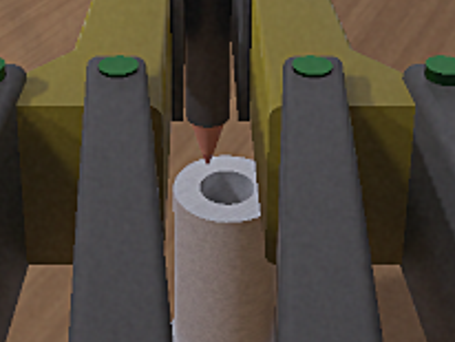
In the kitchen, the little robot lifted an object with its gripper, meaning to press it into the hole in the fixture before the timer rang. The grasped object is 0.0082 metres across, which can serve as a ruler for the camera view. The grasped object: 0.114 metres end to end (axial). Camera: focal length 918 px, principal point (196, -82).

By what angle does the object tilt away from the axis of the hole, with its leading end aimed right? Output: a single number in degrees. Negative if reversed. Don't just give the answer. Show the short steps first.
Leading end at (207, 163)
30 mm back along its center line: (208, 18)
If it were straight, that would be at (208, 20)
The difference has a component of 0.2 px left
At about 5.61 px/mm, that's 0.2 / 5.61 = 0.0 mm
Its top leans asin(0.0 / 30) = 0° that way
So: 0
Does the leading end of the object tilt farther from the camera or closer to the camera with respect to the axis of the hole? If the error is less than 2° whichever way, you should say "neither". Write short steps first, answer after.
If it were straight, the object would be seen about 55° from end-on
It's seen about 56° from end-on
Its top leans 56 - 55 = 1° farther from the camera, so its leading end points closer to the camera
So: neither
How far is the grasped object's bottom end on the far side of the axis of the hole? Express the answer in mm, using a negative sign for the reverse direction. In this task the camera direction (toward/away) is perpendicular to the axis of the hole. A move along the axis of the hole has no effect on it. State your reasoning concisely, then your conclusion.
Leading end at (207, 163), hole at (227, 187)
Gap along the axis ≈ 9.5 mm
Pushed straight in, it lands at (207, 204)
Its miss has a component of 17.9 px closer to the camera
Scale that way ≈ 3.21 px/mm
Offset = 17.9 / 3.21 = 5.6 mm
So: -5.6
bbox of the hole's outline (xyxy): [199, 170, 254, 204]
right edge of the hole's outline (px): (254, 187)
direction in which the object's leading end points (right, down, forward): [0.00, 0.95, 0.32]
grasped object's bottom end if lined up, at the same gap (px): (227, 146)
